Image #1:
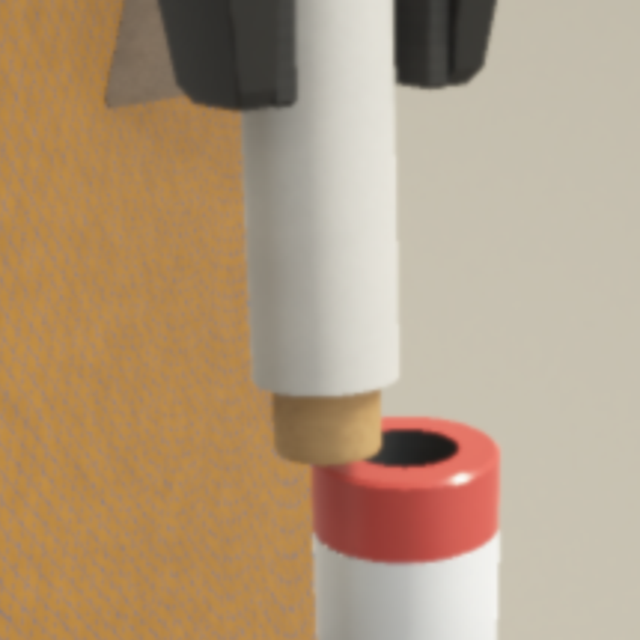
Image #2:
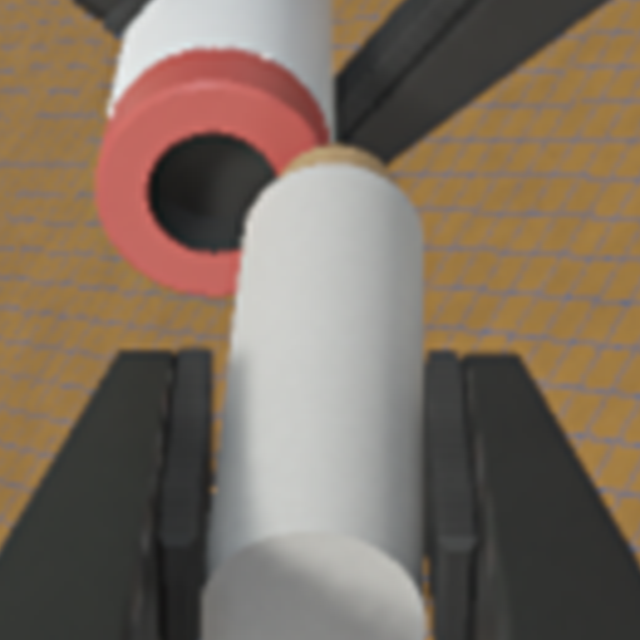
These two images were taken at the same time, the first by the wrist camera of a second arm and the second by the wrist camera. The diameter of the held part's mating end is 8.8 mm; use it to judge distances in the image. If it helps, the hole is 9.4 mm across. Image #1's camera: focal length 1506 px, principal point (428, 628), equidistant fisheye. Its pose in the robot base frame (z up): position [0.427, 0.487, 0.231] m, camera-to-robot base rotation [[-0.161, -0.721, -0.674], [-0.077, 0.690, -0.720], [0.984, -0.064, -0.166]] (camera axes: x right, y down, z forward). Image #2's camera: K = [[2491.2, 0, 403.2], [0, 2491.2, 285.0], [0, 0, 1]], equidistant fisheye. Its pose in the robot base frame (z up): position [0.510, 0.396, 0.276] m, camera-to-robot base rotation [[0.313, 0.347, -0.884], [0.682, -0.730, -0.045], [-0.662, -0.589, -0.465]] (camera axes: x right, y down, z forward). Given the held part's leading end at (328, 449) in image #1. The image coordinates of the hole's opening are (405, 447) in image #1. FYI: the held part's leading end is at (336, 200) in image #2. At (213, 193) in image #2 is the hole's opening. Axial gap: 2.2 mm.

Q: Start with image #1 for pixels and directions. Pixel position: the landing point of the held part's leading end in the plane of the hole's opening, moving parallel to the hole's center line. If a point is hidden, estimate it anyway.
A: (328, 473)
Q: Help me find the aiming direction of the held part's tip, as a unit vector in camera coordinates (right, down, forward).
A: [0.01, 0.91, 0.42]
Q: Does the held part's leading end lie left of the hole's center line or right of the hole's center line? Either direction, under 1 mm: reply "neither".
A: Left
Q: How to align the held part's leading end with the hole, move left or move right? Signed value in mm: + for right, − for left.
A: 6.5
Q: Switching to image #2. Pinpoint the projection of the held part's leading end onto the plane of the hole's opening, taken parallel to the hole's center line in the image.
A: (336, 187)
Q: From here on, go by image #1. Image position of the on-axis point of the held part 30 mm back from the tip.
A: (316, 82)
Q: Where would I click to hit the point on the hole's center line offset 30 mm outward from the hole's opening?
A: (404, 101)
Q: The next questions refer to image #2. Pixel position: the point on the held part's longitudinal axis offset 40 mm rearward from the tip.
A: (316, 541)
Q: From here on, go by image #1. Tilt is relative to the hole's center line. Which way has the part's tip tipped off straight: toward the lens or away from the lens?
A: Toward the lens, by 4°.
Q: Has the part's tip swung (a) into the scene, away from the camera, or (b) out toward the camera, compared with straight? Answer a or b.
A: b
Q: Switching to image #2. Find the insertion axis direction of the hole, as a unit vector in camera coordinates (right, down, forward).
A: [-0.03, -0.44, 0.90]
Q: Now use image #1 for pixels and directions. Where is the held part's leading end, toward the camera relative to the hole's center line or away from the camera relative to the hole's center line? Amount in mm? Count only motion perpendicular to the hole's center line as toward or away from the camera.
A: Toward, 5.6 mm
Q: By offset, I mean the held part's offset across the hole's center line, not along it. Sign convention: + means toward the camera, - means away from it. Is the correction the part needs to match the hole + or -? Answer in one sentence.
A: The correction is -.
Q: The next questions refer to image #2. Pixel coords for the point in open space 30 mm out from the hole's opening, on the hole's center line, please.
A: (190, 404)
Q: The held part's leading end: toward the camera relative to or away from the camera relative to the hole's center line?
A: Toward
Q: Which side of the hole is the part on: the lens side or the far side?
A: the lens side
